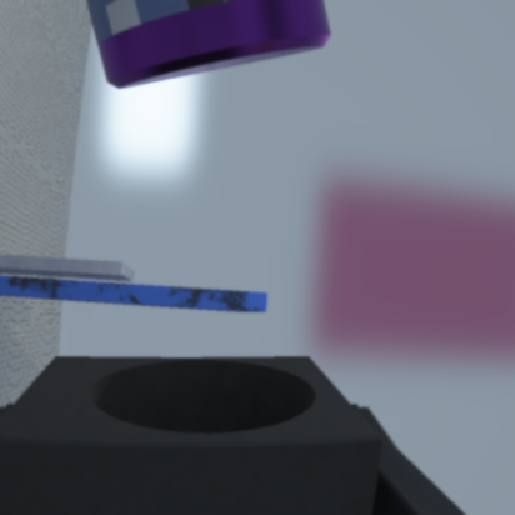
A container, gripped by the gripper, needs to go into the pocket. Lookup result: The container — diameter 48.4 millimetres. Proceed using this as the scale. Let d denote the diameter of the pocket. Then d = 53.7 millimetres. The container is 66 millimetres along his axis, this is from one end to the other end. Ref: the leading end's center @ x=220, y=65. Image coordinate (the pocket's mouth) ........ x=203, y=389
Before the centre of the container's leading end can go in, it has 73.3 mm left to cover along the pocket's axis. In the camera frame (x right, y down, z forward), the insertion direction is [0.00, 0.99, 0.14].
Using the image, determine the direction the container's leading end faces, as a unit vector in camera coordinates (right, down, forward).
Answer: [0.22, 0.91, 0.35]
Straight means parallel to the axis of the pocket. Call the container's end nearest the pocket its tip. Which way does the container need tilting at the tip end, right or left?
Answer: Left
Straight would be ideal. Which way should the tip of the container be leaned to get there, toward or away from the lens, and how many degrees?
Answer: Toward the lens, 14°
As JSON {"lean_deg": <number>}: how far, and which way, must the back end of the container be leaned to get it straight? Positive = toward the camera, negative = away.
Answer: {"lean_deg": -14}
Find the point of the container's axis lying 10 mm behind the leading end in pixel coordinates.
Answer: x=210, y=21
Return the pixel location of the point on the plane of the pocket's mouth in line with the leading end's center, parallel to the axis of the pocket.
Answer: x=219, y=404
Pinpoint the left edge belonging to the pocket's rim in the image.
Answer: x=93, y=386
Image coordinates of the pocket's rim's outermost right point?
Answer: x=313, y=389
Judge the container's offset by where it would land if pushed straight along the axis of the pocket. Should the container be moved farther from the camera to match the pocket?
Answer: Yes
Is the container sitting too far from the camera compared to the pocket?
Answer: No
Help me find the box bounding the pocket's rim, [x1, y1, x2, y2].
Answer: [90, 360, 314, 432]
